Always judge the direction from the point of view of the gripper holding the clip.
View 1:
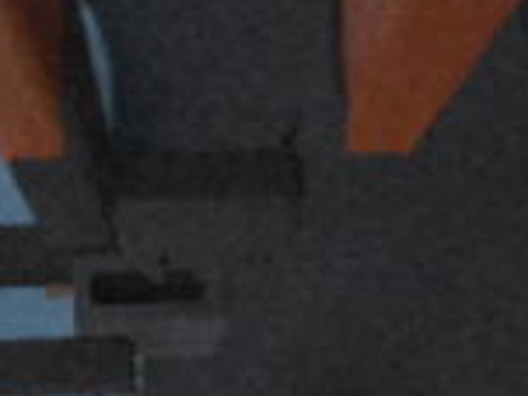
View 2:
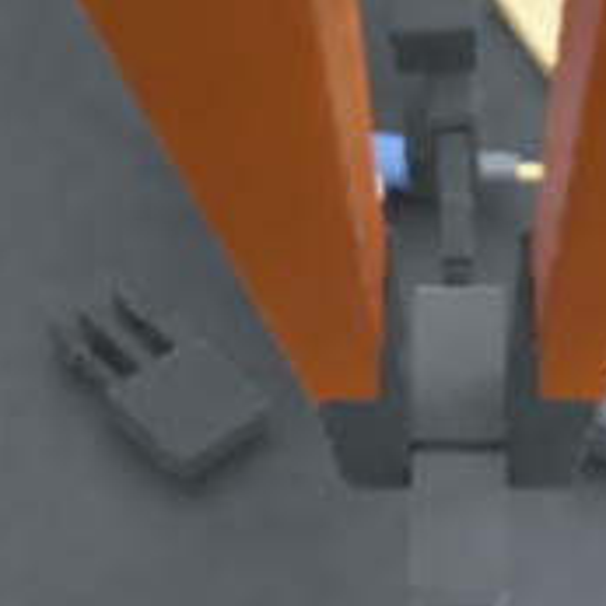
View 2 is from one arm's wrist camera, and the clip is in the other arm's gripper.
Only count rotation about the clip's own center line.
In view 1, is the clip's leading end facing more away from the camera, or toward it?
away
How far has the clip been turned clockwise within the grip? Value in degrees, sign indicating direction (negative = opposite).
0
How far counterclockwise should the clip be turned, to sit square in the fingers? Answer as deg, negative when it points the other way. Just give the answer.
0
